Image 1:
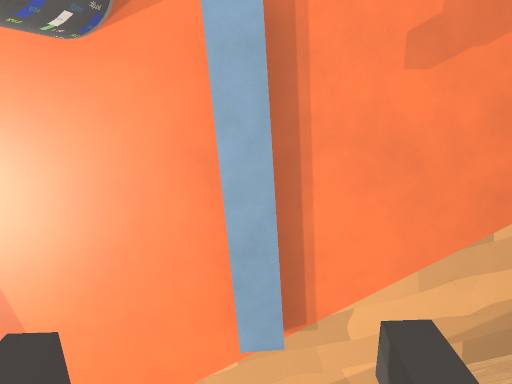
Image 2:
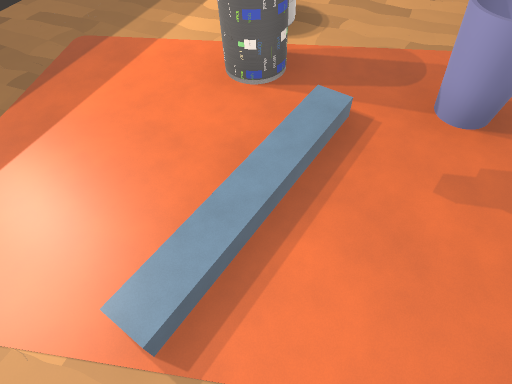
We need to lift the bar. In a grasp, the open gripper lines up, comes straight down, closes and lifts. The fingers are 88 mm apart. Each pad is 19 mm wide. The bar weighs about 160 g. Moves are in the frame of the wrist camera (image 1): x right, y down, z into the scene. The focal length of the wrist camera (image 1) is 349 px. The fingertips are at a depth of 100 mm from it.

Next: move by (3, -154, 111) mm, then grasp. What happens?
It's held firmly, and lifts cleanly.

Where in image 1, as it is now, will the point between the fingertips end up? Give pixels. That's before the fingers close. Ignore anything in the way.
(244, 12)

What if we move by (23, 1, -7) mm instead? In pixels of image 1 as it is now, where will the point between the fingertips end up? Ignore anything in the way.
(306, 367)

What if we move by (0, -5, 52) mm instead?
(234, 283)
